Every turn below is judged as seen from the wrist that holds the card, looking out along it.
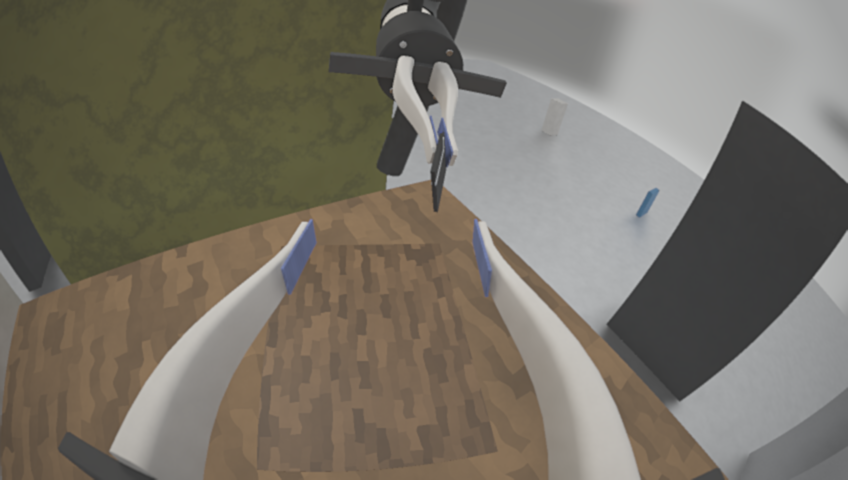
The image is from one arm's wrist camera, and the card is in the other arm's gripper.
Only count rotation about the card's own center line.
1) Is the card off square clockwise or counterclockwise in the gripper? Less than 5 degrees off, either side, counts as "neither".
clockwise

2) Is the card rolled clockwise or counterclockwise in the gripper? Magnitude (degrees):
18 degrees clockwise

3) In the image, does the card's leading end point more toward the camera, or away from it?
toward
